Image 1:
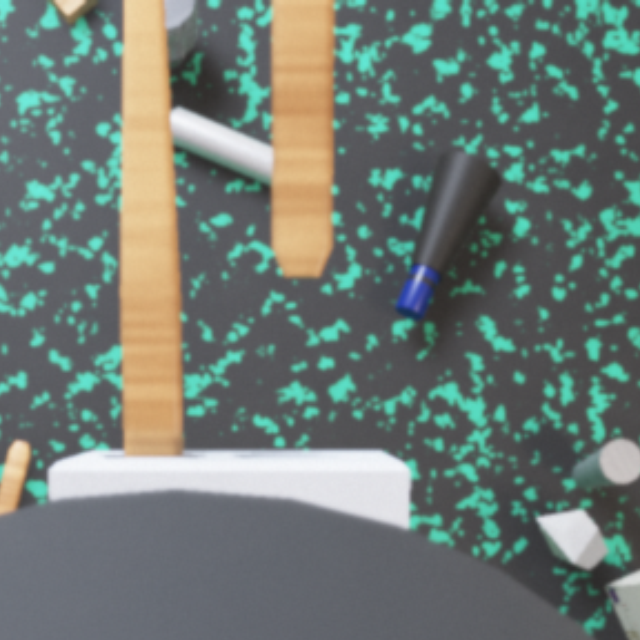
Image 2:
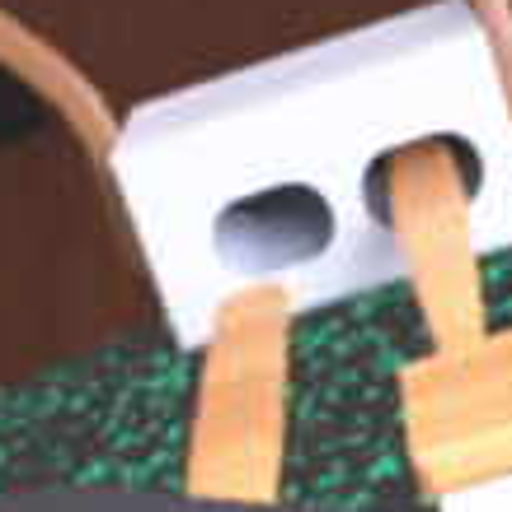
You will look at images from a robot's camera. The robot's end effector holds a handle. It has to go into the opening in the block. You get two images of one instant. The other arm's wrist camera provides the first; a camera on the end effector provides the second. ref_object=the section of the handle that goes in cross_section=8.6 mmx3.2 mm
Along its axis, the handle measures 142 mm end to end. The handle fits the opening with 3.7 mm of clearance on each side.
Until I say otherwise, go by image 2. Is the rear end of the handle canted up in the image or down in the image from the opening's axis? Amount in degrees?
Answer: 0°
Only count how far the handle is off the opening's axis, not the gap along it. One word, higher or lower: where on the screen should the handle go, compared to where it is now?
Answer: higher
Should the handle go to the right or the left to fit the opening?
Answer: It should go to the right.
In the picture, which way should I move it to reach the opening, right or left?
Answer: right
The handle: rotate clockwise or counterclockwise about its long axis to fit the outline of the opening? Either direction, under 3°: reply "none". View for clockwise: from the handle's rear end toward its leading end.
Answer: none
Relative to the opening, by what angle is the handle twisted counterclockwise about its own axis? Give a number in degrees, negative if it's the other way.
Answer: 0
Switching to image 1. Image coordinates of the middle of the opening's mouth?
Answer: (286, 456)
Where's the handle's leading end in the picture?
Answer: (301, 276)
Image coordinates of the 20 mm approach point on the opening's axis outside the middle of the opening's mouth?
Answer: (286, 315)
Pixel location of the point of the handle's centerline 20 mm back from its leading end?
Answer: (302, 127)
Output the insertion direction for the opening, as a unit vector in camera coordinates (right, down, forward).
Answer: [0.00, 0.99, 0.17]
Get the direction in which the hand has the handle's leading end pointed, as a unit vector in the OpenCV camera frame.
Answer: [0.00, 0.99, 0.17]
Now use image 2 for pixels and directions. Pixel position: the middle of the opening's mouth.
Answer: (273, 229)
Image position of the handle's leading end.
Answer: (253, 292)
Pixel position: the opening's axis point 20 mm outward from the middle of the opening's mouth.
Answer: (269, 268)
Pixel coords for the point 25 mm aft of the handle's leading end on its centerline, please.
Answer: (246, 353)
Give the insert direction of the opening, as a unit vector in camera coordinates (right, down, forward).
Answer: [0.00, -0.41, 0.91]
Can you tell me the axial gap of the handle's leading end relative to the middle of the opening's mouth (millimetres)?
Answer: 25
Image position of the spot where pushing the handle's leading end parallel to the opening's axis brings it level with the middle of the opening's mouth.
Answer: (258, 241)
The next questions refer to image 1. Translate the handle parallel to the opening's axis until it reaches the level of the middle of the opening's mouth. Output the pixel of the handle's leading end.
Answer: (300, 455)
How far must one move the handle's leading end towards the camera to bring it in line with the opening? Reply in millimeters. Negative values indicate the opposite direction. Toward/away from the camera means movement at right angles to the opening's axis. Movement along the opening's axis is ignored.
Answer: 1
